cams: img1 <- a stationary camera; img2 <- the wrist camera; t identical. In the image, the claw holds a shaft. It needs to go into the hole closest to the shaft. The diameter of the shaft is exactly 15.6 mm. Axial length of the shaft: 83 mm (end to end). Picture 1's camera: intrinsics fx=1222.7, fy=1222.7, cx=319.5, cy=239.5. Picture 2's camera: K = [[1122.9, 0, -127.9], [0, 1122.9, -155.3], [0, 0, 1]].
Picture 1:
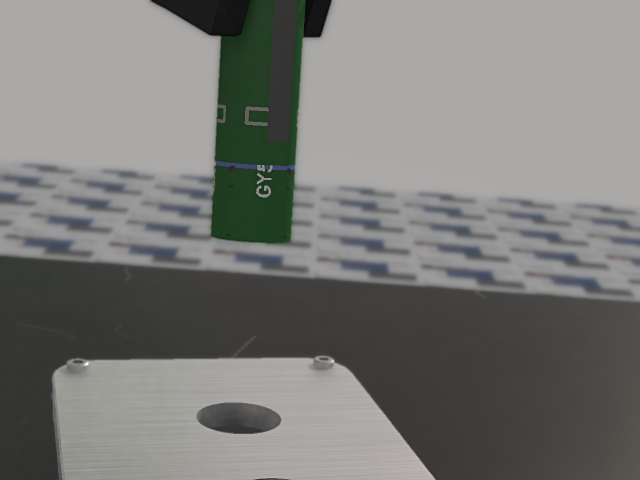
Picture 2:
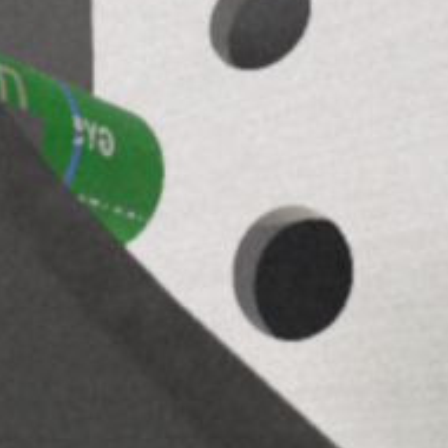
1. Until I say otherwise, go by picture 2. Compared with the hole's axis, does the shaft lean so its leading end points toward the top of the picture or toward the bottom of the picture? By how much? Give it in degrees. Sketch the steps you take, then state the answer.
Leading end at (105, 177)
10 mm back along its center line: (45, 155)
If it were straight, that would be at (46, 145)
The difference has a component of 9.6 px toward the bottom of the picture
At about 9.56 px/mm, that's 9.6 / 9.56 = 1.0 mm
Its rear end leans asin(1.0 / 10) = 6° that way, so its leading end points toward the top of the picture
=> Up, 6°
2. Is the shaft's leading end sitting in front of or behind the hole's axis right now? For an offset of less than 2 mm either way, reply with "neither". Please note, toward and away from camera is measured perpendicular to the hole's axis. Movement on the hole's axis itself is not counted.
neither
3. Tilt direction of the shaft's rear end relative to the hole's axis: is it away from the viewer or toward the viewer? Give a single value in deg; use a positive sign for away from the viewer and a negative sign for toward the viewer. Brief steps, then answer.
Leading end at (105, 177)
10 mm back along its center line: (45, 155)
If it were straight, that would be at (46, 145)
The difference has a component of 3.4 px toward the viewer
At about 6.74 px/mm, that's 3.4 / 6.74 = 0.5 mm
Its rear end leans asin(0.5 / 10) = 3° that way, so its leading end points away from the viewer
=> -3
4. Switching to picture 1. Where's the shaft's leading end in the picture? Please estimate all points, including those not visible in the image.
(250, 237)
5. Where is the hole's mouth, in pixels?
(238, 417)
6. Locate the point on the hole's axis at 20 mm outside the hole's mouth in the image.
(244, 321)
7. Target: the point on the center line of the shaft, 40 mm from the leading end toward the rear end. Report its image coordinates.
(262, 27)
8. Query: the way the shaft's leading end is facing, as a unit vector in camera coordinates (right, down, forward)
[-0.06, 0.99, 0.12]
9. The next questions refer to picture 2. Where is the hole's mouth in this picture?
(290, 271)
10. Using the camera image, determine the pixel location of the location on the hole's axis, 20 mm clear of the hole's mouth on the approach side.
(196, 219)
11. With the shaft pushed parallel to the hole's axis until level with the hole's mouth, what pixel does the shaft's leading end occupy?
(288, 278)
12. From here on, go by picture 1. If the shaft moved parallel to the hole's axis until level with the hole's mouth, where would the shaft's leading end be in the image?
(240, 416)
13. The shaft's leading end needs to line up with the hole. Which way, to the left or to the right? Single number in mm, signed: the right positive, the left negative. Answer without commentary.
-0.2
